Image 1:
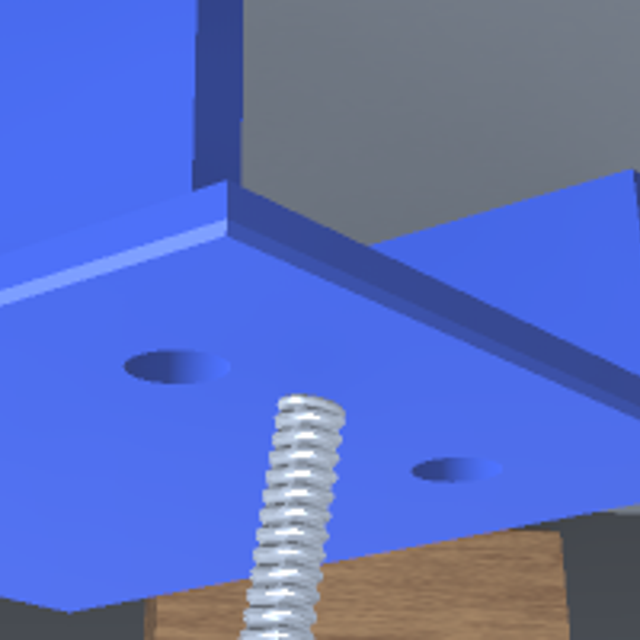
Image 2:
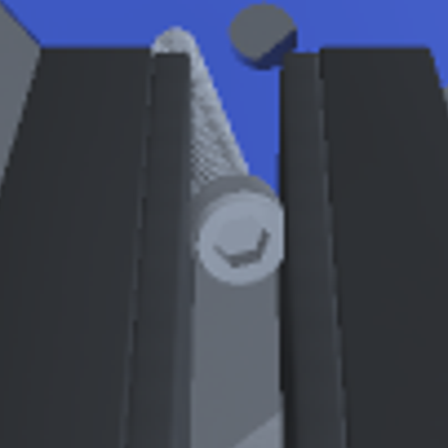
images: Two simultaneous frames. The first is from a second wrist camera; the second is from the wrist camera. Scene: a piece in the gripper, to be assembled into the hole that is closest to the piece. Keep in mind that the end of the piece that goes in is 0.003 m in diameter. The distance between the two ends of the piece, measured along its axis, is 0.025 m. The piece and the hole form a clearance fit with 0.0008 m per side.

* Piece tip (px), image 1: [312, 405]
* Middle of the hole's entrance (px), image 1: [177, 367]
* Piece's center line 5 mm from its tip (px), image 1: [293, 530]
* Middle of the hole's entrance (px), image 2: [262, 36]
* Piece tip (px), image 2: [174, 49]
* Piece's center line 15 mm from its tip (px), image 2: [209, 149]
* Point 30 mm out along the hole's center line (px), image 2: [276, 271]
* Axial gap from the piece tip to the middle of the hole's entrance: 0.16 cm
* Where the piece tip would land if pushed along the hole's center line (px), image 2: [175, 40]
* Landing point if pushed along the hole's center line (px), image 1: [311, 365]

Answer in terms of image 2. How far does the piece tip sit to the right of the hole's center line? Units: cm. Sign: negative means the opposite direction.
-0.57

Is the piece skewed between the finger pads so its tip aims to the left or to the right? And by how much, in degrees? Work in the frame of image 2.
10° left

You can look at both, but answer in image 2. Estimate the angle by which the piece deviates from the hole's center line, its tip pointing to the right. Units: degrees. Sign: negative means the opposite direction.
-10

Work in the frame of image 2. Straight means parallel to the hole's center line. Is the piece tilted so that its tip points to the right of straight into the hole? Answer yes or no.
no

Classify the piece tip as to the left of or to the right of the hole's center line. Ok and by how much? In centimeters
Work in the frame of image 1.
0.57 cm right

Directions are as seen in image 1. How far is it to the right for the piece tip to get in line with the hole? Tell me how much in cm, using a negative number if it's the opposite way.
-0.57

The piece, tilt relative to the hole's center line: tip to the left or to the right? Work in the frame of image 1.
Right

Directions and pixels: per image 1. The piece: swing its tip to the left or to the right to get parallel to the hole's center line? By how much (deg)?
10° left
